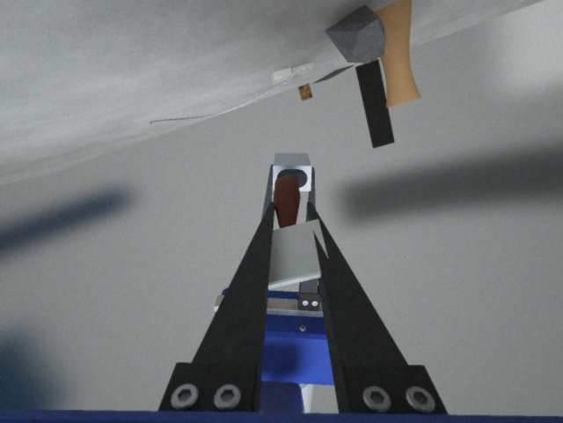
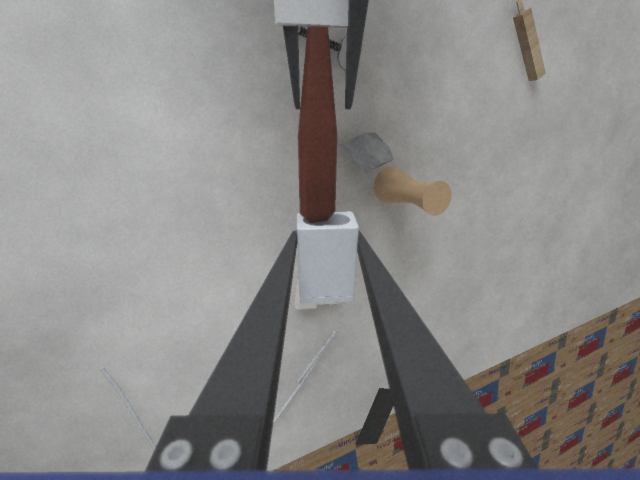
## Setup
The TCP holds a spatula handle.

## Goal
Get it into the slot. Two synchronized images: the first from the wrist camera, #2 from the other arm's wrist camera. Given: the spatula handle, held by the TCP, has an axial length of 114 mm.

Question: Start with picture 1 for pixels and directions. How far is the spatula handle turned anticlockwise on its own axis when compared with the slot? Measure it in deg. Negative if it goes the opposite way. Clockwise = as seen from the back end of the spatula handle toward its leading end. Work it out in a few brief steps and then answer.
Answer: Across its leading end, its midline runs from x=279, y=181 to x=293, y=177
Matched to the slot, that would run from x=279, y=179 to x=293, y=179
So it's rolled about 16° anticlockwise
Answer: 16
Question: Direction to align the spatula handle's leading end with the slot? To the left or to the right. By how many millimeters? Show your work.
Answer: Leading end at x=286, y=179, slot at x=292, y=178
Gap along the axis ≈ 0.2 mm
Pushed straight in, it lands at x=286, y=179
Its miss has a component of 5.9 px to the left
Scale that way ≈ 1.43 px/mm
Offset = 5.9 / 1.43 = 4.1 mm
Answer: Right, 4.1 mm
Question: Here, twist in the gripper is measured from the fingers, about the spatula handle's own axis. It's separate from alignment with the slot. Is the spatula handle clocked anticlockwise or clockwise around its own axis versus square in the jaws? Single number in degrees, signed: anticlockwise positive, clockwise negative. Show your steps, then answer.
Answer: Across its leading end, its midline runs from x=279, y=181 to x=293, y=177
Square in the fingers, that would run from x=279, y=179 to x=293, y=179
So it's rolled about 16° anticlockwise
Answer: 16
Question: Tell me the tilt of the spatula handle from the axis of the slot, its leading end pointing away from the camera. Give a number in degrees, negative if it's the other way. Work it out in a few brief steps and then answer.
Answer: If it were straight, the spatula handle would be seen about 18° from end-on
It's seen about 18° from end-on
Its back end leans 18 - 18 = 0°
Answer: 0
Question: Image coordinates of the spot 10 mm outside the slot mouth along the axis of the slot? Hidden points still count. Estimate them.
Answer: x=292, y=183
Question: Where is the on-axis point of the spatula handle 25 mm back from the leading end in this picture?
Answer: x=286, y=192
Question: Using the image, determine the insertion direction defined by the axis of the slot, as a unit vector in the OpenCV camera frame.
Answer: [0.01, -0.40, 0.92]
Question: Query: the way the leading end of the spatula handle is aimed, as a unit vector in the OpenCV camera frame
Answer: [0.01, -0.41, 0.91]
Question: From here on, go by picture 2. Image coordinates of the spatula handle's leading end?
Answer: x=317, y=220
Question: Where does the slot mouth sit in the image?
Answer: x=326, y=219
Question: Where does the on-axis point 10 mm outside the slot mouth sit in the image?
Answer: x=326, y=198
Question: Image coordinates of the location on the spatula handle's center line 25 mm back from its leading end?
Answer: x=317, y=165
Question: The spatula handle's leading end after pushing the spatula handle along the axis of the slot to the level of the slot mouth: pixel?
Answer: x=317, y=220
